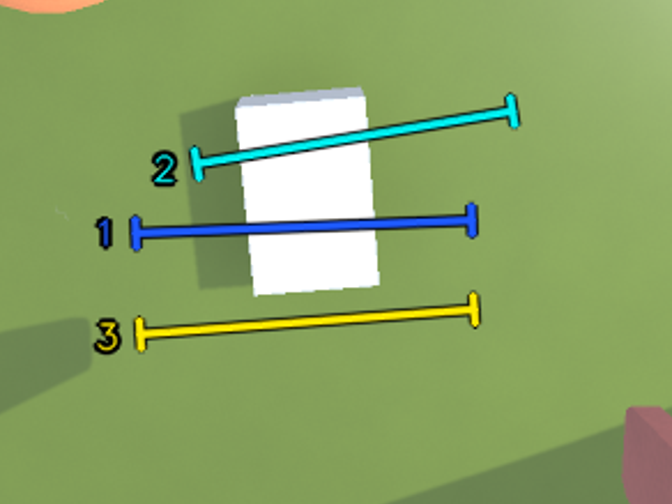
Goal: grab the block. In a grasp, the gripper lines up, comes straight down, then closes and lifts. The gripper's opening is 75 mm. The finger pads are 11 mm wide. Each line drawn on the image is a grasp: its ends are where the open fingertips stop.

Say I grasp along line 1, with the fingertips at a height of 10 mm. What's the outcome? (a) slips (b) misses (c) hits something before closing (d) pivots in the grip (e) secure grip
e
